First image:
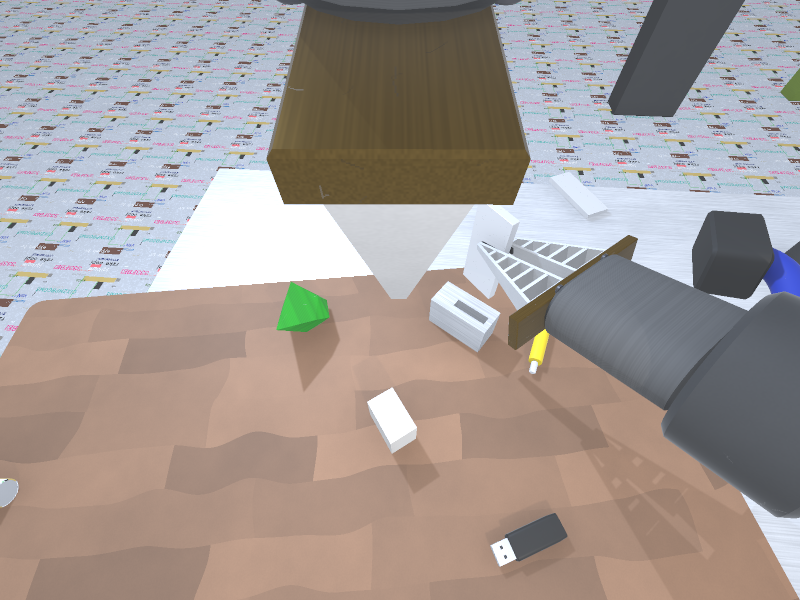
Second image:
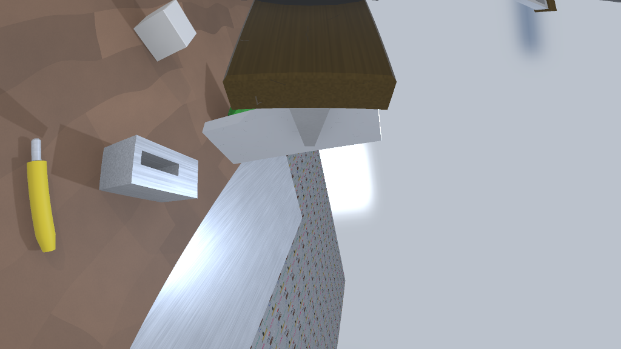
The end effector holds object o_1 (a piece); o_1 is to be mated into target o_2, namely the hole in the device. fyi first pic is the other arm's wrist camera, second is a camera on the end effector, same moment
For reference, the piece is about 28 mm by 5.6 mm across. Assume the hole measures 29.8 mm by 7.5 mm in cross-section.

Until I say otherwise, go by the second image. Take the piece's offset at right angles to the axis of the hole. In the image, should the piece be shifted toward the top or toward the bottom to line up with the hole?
Toward the bottom

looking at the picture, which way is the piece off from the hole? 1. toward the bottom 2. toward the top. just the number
2

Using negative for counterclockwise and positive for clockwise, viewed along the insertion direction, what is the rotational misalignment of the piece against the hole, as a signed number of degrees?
+15.7°

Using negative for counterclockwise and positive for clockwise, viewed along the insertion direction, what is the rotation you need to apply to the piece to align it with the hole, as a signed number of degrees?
-15.7°

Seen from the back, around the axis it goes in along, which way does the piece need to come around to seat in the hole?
Counterclockwise
